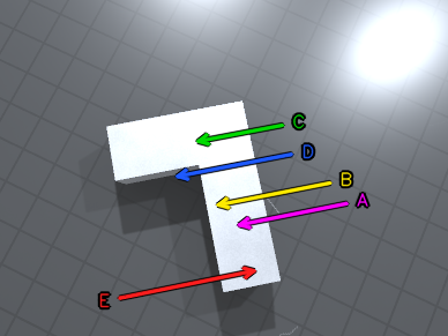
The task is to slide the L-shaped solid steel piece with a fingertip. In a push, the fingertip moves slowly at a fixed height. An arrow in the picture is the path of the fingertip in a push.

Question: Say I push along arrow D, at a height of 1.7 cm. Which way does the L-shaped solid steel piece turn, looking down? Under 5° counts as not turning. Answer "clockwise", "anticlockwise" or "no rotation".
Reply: anticlockwise
